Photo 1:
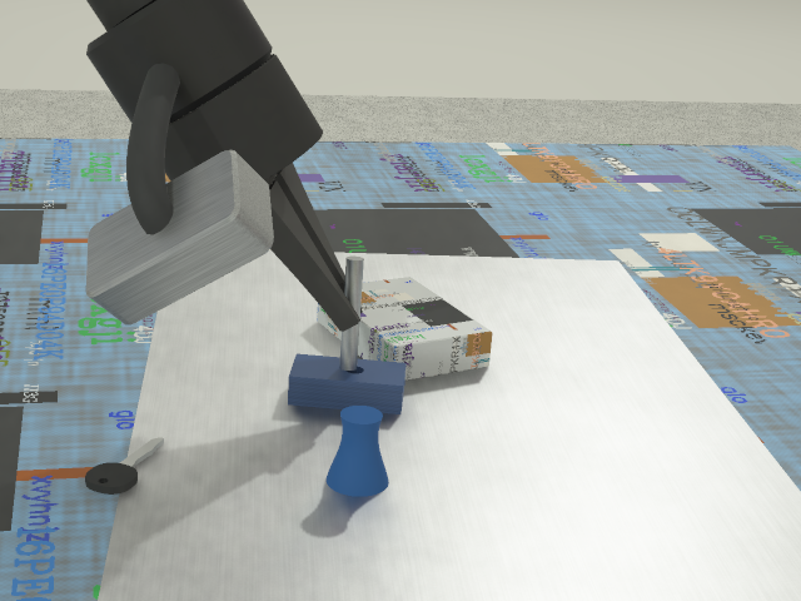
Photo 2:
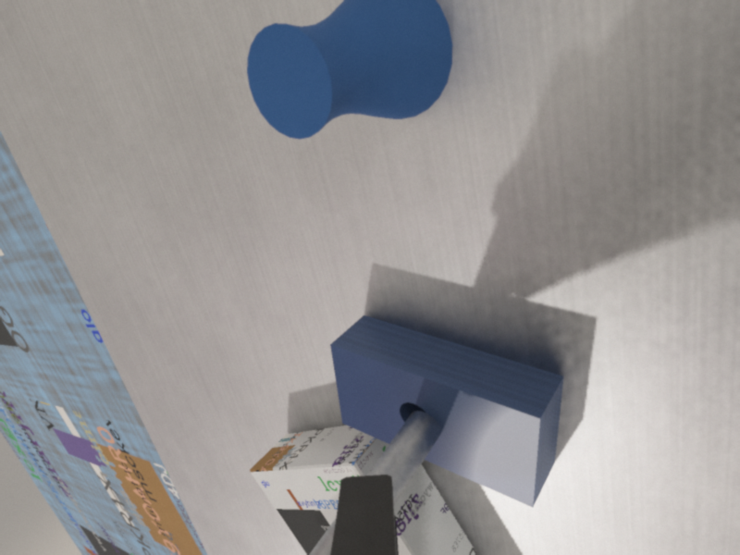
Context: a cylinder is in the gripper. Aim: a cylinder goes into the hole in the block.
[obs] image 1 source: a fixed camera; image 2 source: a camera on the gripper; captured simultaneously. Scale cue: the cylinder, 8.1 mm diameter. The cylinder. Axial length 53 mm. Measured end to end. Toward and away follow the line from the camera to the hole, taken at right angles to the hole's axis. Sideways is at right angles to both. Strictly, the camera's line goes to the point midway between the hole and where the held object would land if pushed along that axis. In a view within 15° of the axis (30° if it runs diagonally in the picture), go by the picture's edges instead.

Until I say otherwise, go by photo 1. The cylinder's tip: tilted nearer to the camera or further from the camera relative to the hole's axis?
nearer
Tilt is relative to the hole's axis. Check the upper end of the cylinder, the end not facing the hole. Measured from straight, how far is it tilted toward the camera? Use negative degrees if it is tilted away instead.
-6°
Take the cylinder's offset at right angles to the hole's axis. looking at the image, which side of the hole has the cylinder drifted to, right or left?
left
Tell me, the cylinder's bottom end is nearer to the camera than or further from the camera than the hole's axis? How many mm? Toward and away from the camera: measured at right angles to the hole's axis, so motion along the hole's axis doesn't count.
further, 0.4 mm
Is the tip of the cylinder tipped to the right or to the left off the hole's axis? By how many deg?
0°
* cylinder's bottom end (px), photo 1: (348, 368)
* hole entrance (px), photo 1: (354, 369)
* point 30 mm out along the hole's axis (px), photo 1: (358, 310)
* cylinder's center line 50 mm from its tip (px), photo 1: (354, 264)
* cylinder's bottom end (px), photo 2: (425, 424)
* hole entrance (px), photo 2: (415, 417)
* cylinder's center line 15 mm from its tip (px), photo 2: (391, 473)
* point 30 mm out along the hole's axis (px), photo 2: (338, 512)
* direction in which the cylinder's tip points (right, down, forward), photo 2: [0.55, -0.54, 0.64]
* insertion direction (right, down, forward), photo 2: [0.56, -0.45, 0.69]
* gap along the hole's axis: 0.6 mm
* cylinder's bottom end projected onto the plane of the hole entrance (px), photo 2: (427, 422)
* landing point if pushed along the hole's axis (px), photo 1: (348, 369)
